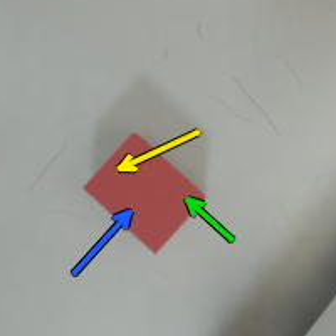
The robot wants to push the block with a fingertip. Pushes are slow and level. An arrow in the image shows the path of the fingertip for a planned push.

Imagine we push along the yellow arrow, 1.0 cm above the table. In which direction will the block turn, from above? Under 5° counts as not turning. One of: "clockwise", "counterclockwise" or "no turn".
counterclockwise
